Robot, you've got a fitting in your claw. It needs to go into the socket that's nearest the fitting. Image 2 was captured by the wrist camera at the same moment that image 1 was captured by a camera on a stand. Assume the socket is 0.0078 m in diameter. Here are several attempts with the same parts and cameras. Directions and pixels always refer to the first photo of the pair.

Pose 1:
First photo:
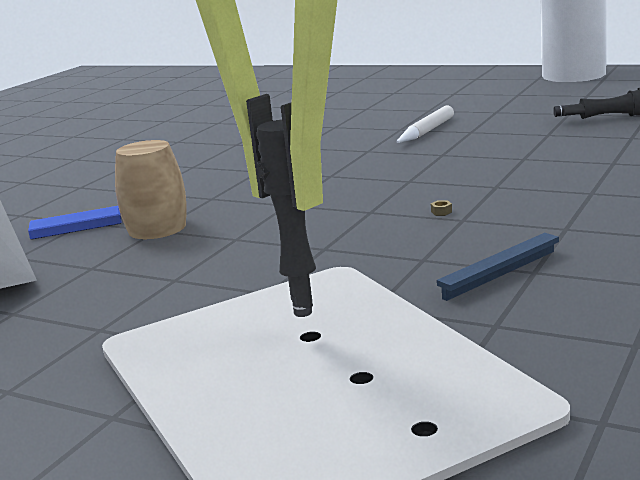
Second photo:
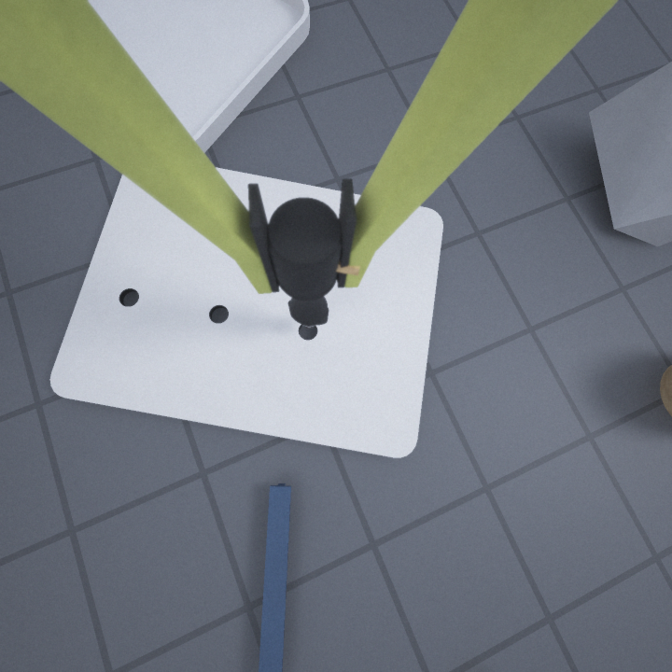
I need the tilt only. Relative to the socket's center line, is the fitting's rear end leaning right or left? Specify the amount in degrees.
0 degrees

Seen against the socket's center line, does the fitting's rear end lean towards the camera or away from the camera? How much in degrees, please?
0 degrees

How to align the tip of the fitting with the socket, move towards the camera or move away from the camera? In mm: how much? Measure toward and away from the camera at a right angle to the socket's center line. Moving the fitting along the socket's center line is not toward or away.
Away, 0.4 mm

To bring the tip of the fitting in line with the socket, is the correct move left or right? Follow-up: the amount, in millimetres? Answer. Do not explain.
Right, 1.7 mm

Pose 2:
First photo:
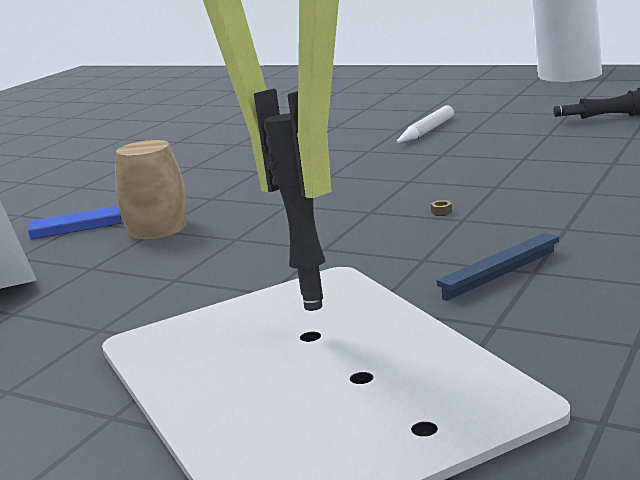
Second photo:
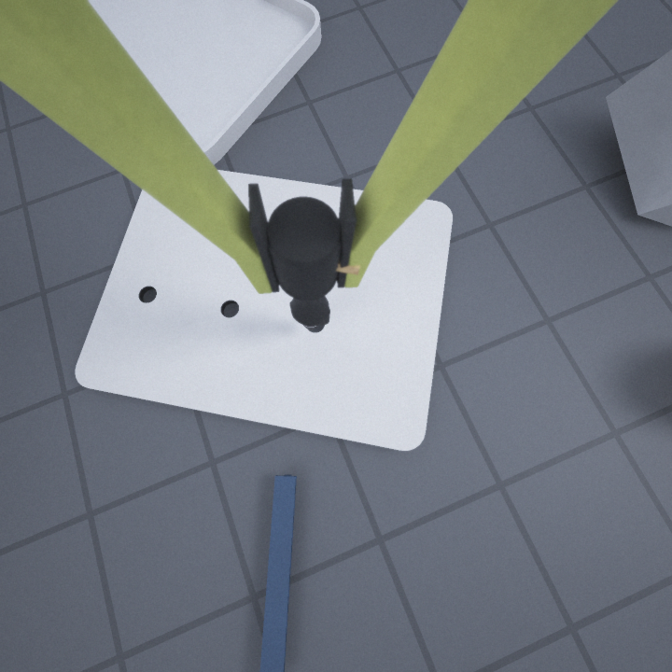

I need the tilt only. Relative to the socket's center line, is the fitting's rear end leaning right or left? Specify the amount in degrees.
Left, 1 degree

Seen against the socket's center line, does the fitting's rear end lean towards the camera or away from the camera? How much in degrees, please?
Away, 5 degrees

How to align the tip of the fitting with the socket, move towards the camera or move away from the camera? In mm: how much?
Towards, 0.9 mm

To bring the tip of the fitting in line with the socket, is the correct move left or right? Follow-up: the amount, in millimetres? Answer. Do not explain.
Left, 2.5 mm

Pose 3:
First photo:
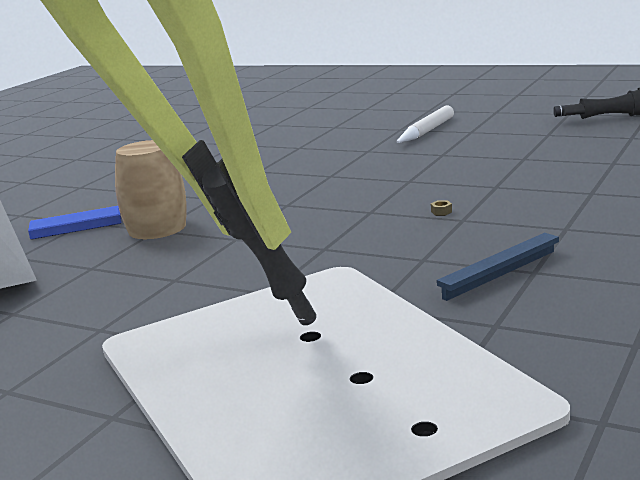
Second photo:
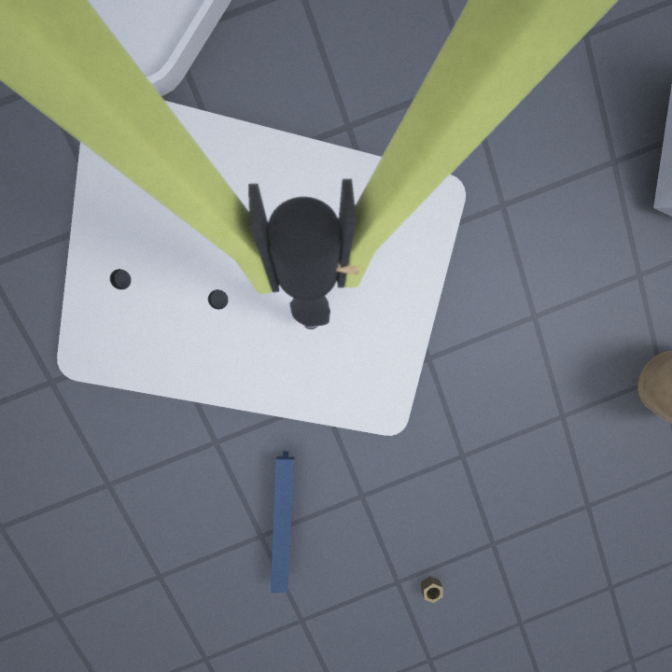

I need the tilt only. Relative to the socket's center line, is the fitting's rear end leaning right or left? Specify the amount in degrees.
Left, 18 degrees

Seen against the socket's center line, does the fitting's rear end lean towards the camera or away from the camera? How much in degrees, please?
Towards, 16 degrees

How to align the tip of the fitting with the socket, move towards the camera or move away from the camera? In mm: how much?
Towards, 0.1 mm

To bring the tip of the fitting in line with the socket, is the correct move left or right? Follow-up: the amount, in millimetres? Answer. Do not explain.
0.0 mm

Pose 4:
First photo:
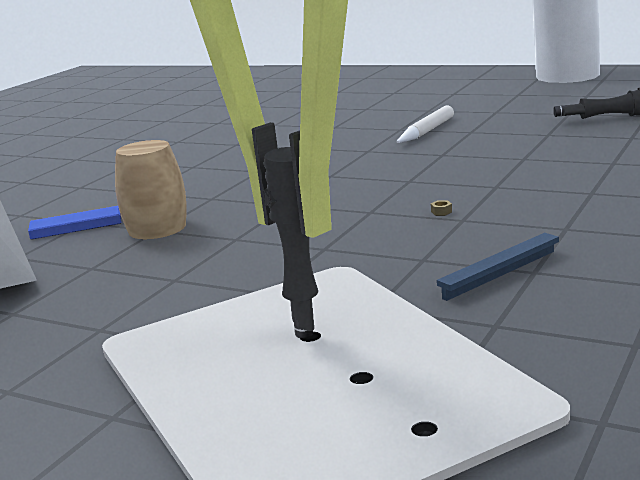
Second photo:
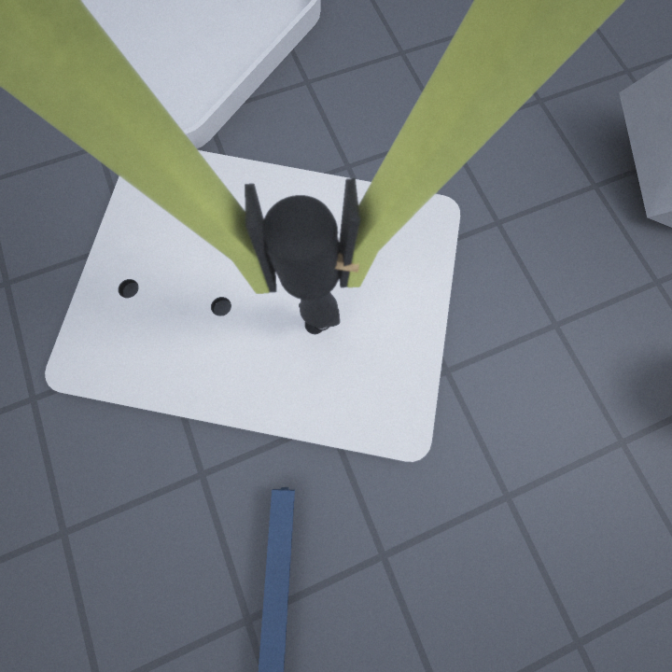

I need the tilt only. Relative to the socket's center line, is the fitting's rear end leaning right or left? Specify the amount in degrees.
Right, 2 degrees

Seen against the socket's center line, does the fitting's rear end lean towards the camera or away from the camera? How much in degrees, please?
Towards, 3 degrees

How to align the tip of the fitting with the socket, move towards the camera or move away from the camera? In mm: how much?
Towards, 2.1 mm

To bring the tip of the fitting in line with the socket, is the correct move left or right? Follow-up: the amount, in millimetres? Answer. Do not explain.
Right, 2.3 mm

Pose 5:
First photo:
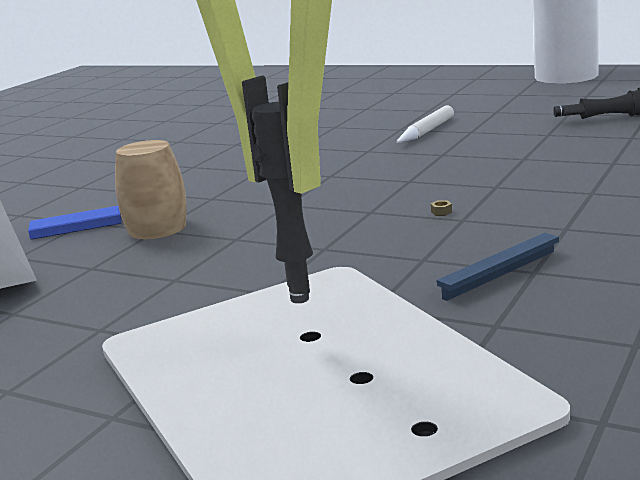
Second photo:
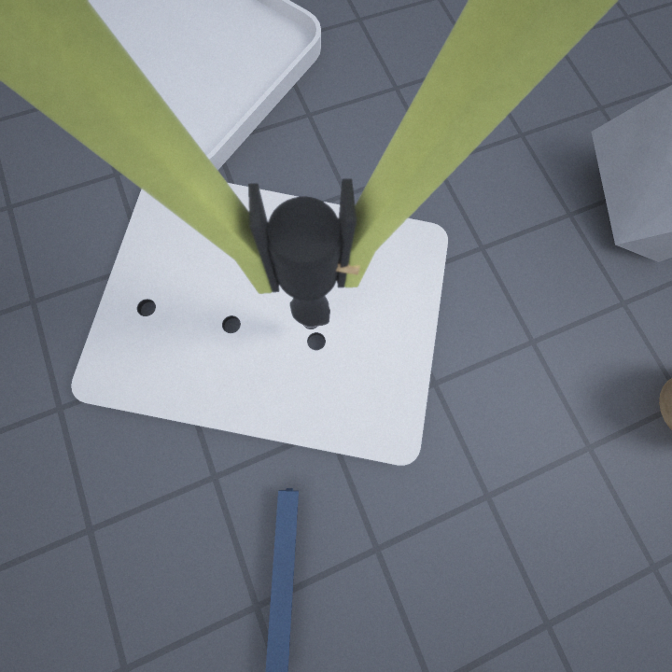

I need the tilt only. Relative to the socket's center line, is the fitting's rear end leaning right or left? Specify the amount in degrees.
0 degrees

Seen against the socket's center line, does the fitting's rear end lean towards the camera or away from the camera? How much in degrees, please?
0 degrees

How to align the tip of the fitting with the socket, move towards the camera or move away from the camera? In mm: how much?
Away, 4.1 mm

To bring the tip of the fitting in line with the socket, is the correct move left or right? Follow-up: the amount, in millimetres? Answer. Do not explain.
Right, 2.2 mm

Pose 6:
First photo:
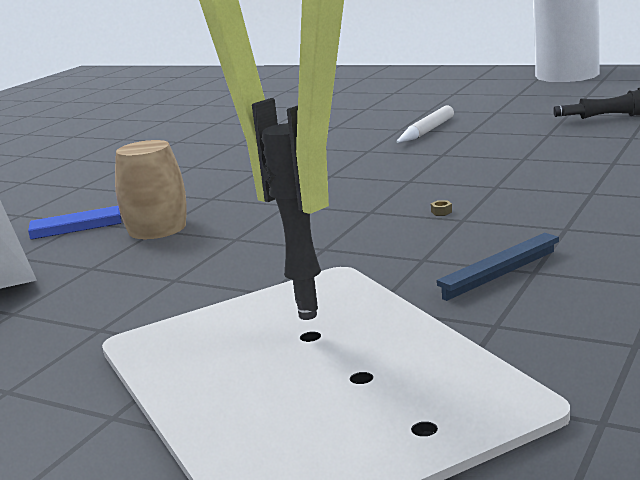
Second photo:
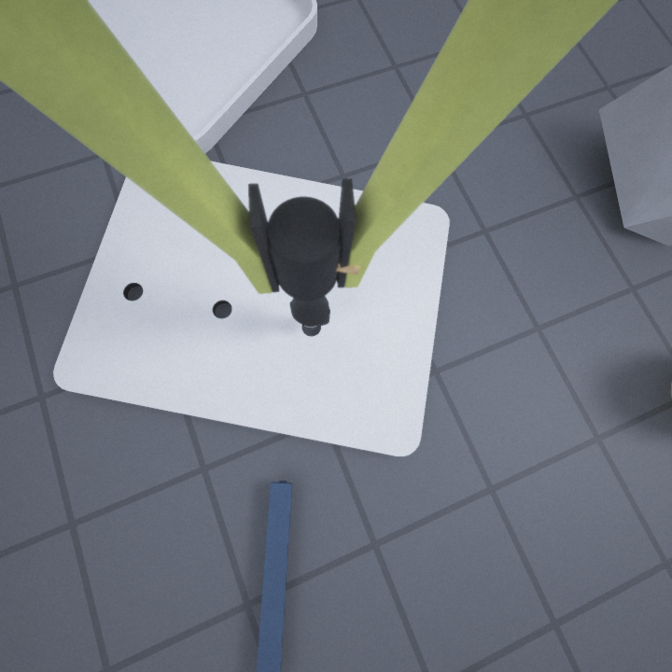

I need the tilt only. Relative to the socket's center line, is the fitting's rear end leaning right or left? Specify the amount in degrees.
0 degrees

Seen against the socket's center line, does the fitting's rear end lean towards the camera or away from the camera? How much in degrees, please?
0 degrees

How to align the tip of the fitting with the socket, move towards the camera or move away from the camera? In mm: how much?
0.0 mm

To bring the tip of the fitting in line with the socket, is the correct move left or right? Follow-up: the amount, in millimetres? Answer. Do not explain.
0.0 mm
